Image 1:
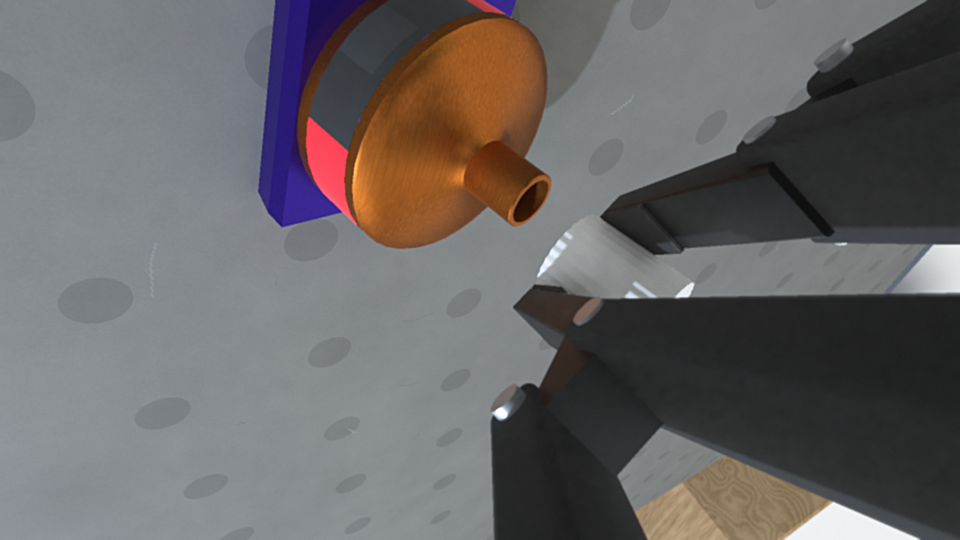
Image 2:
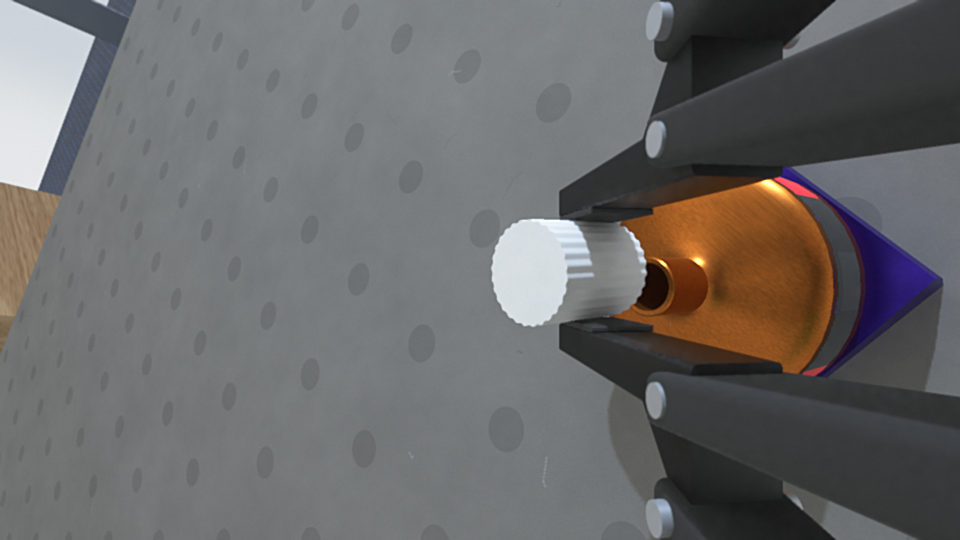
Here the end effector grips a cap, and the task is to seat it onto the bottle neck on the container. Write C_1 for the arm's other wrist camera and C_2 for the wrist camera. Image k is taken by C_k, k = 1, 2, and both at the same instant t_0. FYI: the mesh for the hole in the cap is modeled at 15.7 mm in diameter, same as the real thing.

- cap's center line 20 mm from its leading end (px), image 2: [544, 272]
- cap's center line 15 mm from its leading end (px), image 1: [622, 295]
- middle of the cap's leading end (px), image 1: [567, 254]
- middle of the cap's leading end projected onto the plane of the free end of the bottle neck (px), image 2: [645, 268]
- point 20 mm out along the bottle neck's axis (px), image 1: [596, 252]
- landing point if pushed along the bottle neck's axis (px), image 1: [518, 215]
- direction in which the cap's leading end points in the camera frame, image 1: [-0.71, -0.58, 0.41]

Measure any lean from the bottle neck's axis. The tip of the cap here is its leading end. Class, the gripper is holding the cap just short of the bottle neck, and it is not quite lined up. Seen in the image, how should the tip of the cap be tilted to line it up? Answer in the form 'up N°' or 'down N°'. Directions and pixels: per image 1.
up 2°

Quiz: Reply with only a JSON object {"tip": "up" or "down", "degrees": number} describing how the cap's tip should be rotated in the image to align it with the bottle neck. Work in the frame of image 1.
{"tip": "up", "degrees": 2}
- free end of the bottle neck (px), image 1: [531, 201]
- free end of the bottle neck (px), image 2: [647, 286]

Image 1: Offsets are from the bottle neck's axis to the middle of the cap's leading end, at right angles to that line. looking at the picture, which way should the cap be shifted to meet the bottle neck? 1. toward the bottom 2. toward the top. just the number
2
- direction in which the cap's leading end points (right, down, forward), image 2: [0.76, -0.03, 0.64]
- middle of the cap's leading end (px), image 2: [605, 268]

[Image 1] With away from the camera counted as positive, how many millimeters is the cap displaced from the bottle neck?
-0.7 mm

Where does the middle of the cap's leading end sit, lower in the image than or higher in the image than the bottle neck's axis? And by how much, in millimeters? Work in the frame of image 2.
higher, 4.3 mm

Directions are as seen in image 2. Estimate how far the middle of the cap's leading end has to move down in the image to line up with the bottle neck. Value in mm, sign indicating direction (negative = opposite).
4.3
